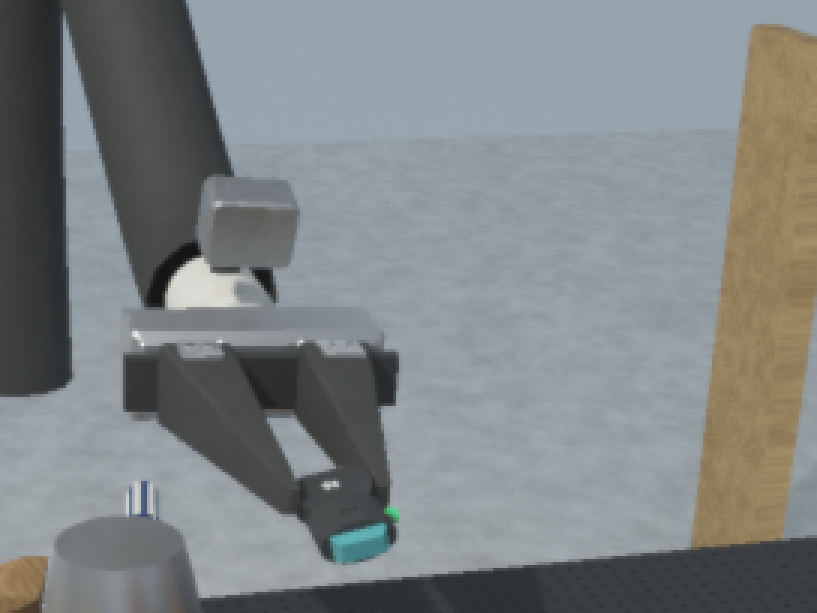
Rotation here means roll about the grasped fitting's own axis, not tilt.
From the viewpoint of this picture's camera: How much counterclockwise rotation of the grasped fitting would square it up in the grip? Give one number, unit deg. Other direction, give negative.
-13.9
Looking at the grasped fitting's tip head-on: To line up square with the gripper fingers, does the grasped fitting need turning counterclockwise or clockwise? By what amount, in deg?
Clockwise, 13.9°
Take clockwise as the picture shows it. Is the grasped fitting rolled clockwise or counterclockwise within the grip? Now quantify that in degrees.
Counterclockwise, 13.9°
